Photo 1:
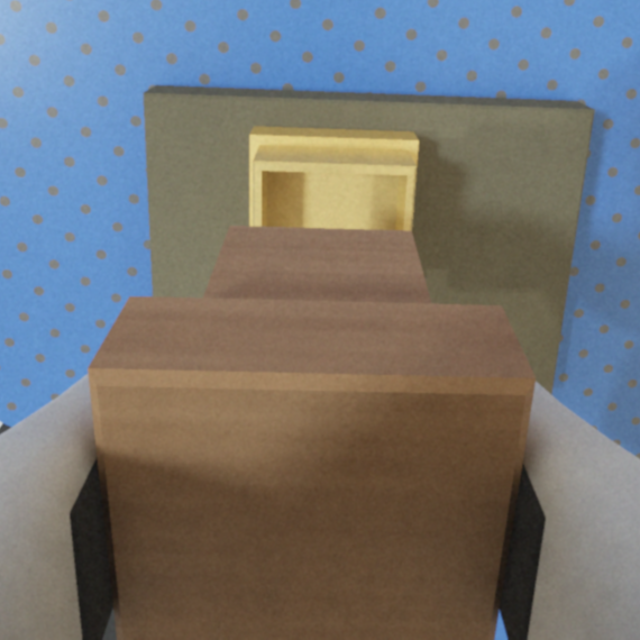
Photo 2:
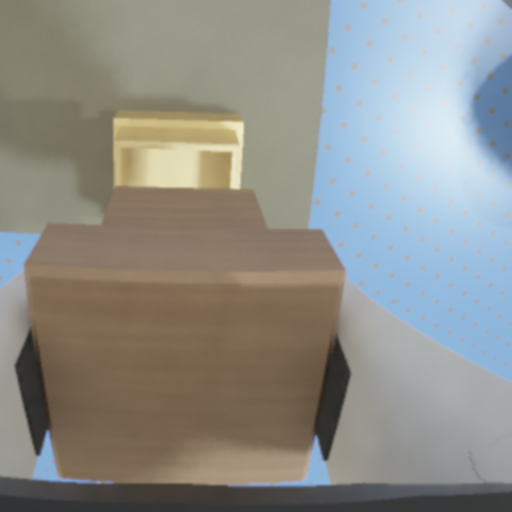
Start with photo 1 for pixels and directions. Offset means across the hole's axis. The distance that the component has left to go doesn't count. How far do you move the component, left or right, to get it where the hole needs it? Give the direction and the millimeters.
2.4 mm right

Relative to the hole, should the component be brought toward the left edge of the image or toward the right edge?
It should be brought toward the right edge.

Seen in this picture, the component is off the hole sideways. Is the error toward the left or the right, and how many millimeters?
Toward the left, 2.4 mm

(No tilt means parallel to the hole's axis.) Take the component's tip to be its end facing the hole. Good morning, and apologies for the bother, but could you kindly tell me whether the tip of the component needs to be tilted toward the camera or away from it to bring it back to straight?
Away

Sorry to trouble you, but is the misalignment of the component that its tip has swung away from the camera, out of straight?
No

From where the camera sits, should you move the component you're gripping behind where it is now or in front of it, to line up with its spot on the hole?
In front

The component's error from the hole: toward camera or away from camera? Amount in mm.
Away from camera, 0.8 mm.
